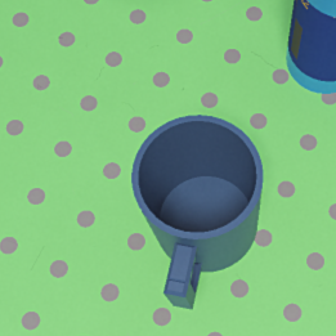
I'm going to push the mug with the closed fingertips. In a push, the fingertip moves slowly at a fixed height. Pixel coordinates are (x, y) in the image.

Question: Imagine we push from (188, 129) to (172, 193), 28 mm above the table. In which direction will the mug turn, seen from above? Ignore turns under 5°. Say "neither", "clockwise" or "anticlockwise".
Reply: anticlockwise
